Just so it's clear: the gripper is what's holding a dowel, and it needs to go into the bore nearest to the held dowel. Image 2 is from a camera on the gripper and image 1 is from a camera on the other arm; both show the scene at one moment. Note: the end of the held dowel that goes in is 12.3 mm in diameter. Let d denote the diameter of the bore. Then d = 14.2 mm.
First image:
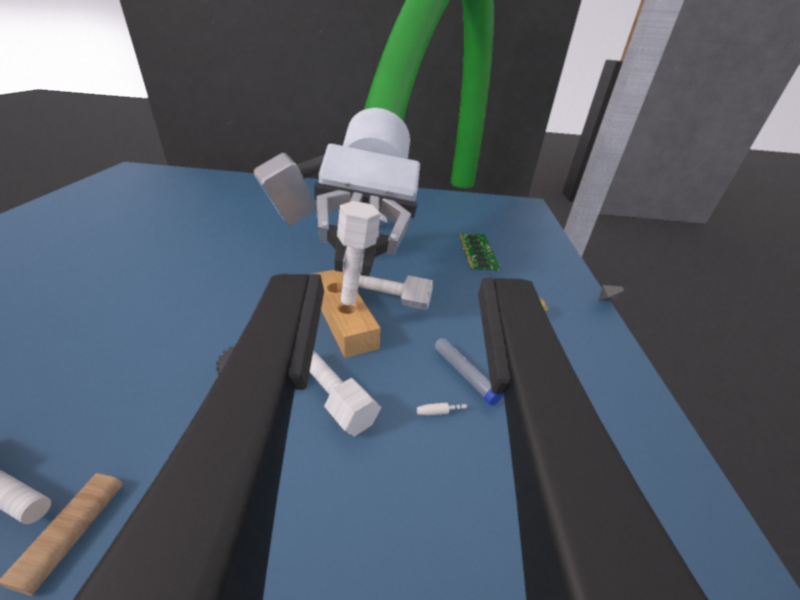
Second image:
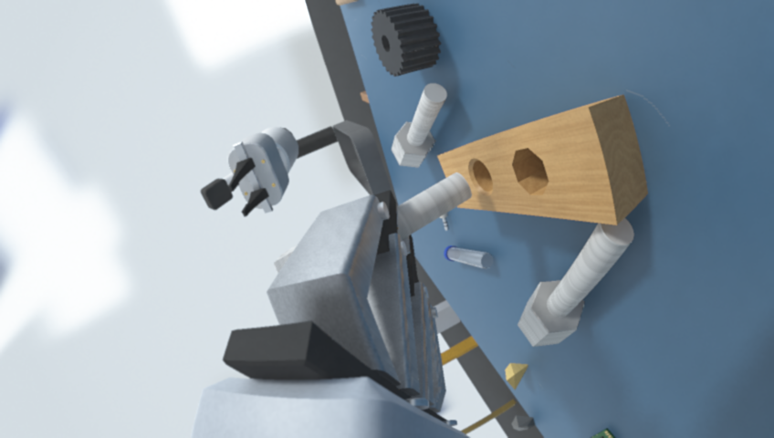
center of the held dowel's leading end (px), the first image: (348, 300)
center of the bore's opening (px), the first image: (347, 307)
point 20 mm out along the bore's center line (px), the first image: (347, 287)
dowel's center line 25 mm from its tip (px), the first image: (351, 275)
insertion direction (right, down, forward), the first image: [-0.06, 0.80, 0.59]
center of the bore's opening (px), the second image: (480, 177)
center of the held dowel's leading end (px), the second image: (462, 185)
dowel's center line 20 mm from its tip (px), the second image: (422, 209)
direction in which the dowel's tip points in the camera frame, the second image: [0.86, -0.50, 0.08]
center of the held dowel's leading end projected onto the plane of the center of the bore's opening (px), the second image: (478, 178)
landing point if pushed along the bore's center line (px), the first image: (348, 308)
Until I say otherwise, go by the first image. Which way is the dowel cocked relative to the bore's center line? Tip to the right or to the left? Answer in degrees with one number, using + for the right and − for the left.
-7
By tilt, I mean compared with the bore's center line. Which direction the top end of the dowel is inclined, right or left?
It is inclined to the right.
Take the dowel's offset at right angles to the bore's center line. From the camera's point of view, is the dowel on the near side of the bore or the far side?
The near side.
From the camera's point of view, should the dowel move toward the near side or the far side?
Toward the far side.
